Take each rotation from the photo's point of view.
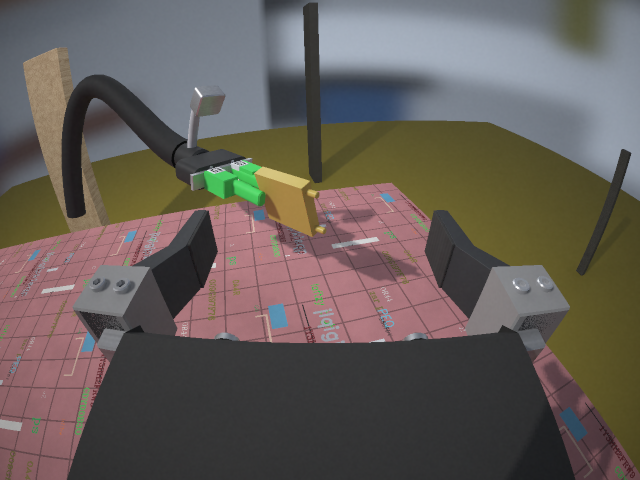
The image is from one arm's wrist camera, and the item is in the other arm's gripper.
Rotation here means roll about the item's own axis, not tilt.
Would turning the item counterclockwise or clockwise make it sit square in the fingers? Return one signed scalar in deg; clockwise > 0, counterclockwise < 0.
20
